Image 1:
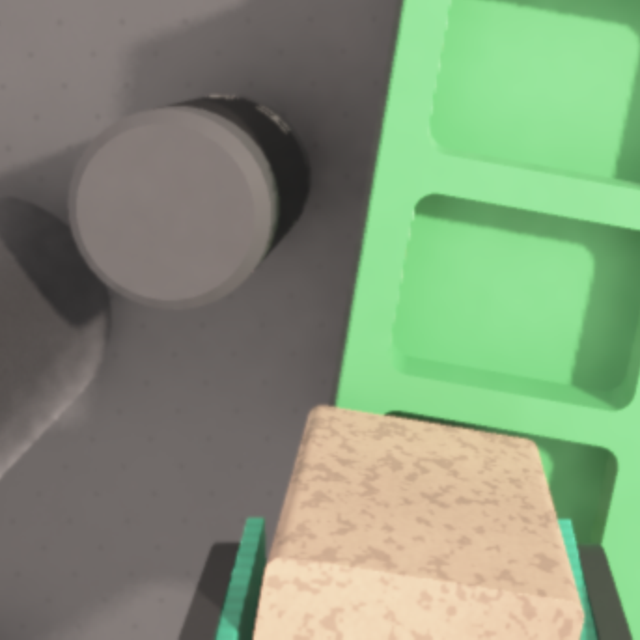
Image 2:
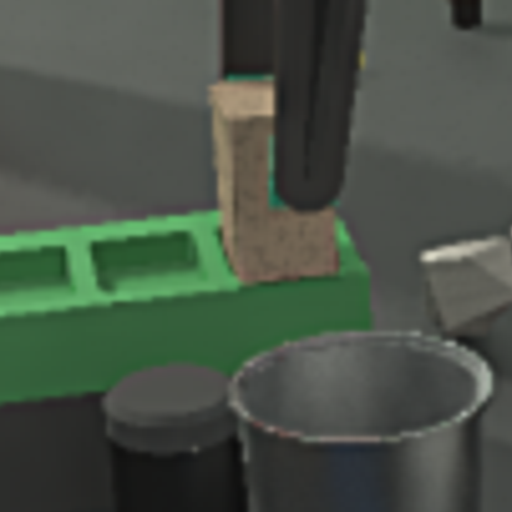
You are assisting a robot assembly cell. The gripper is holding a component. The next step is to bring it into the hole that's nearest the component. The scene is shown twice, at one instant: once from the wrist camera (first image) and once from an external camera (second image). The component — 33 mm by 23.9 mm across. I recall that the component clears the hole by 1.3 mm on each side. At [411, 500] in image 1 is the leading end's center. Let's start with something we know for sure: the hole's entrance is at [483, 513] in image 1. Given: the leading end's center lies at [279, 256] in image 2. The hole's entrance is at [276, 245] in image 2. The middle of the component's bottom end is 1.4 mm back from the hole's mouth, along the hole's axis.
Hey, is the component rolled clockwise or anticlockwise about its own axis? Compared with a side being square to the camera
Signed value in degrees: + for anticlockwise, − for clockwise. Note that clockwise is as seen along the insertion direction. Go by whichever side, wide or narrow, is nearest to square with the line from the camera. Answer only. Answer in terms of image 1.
-10
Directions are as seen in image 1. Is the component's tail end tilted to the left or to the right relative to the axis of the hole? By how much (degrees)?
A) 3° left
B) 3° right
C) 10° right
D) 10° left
B
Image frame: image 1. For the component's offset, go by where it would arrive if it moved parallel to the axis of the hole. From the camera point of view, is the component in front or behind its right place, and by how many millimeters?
In front, 2.2 mm
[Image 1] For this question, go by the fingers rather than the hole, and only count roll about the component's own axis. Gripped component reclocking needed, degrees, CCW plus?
+9°
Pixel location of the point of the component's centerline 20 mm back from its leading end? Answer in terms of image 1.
[409, 576]
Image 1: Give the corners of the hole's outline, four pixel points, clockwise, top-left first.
[378, 406], [622, 450], [585, 616], [348, 574]
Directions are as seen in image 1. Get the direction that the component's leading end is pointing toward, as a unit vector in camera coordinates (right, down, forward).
[-0.04, -0.18, 0.98]
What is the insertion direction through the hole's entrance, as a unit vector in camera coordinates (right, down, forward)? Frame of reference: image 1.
[0.01, -0.17, 0.99]
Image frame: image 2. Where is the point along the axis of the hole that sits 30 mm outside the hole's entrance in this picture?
[268, 131]
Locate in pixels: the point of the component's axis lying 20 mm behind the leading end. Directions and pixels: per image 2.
[274, 178]
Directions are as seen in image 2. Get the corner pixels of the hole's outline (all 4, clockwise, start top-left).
[212, 227], [316, 214], [343, 265], [233, 278]
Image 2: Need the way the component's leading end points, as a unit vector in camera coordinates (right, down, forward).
[0.09, 0.95, 0.31]
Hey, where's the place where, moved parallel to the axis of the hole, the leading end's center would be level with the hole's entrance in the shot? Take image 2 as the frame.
[280, 262]
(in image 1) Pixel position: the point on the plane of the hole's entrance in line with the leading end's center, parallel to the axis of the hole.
[411, 495]
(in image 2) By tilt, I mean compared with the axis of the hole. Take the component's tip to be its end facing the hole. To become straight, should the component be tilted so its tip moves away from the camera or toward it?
It should be tilted so its tip moves away from the camera.
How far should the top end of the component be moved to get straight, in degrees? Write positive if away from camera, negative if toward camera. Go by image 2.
-3°
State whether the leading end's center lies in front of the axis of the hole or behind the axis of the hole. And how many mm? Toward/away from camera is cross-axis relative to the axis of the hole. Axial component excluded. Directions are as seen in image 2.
10.8 mm in front
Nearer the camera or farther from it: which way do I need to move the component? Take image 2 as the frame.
Farther from it.
